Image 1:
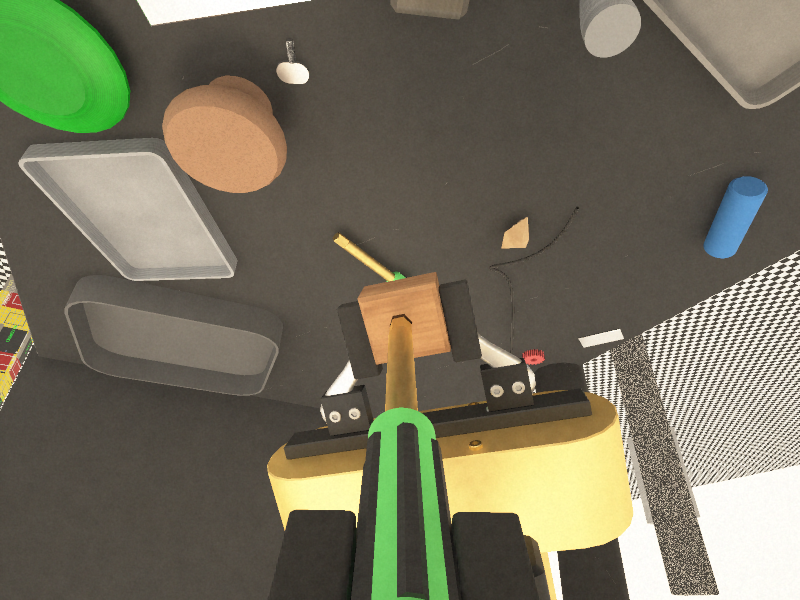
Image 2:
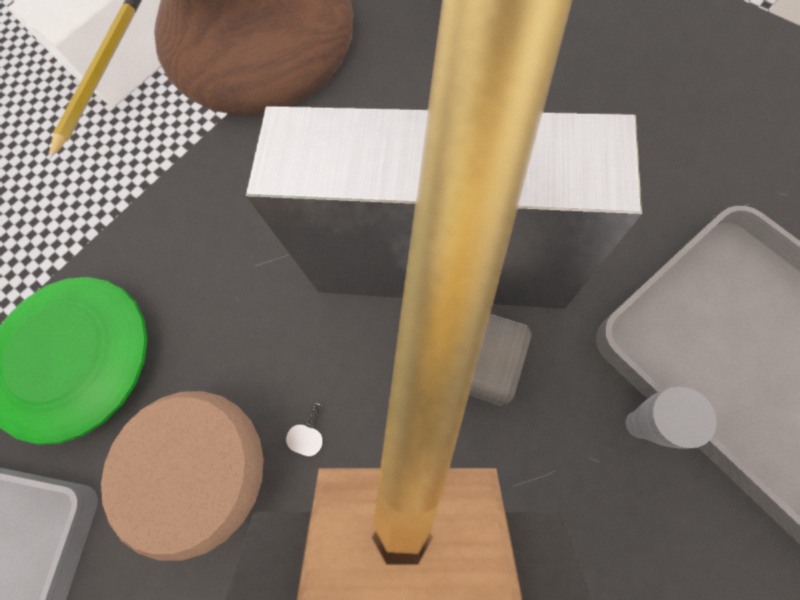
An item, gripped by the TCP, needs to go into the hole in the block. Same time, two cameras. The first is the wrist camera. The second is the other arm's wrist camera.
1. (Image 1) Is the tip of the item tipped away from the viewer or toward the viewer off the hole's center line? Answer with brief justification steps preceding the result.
Tip at (400, 326)
50 mm back along its center line: (401, 396)
If it were straight, that would be at (381, 399)
The difference has a component of 7.3 px toward the viewer
At about 3.38 px/mm, that's 7.3 / 3.38 = 2.2 mm
Its rear end leans asin(2.2 / 50) = 3° that way, so its tip points away from the viewer
Final answer: Away
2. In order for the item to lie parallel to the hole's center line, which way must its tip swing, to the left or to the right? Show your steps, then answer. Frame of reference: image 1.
Tip at (400, 326)
50 mm back along its center line: (401, 396)
If it were straight, that would be at (381, 399)
The difference has a component of 18.7 px to the right
At about 3.87 px/mm, that's 18.7 / 3.87 = 4.8 mm
Its rear end leans asin(4.8 / 50) = 6° that way, so its tip points to the left
Final answer: Right
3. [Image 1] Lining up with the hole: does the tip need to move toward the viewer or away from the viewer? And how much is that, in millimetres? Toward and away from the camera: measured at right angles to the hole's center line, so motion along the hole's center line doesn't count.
0.0 mm
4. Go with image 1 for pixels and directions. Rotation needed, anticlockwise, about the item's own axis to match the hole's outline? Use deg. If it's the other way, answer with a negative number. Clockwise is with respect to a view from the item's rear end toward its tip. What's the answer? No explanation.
0
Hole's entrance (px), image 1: (400, 324)
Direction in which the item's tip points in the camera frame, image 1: [0.00, -0.30, 0.95]
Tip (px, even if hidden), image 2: (402, 528)
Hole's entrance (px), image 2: (402, 537)
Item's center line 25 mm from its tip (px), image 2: (427, 400)
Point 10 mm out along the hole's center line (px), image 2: (402, 494)
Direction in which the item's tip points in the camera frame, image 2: [-0.11, 0.82, 0.56]
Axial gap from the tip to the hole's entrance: 2.1 mm
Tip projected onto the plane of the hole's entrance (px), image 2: (402, 537)
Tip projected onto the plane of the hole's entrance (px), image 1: (400, 324)
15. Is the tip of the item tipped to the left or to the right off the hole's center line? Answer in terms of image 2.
Left
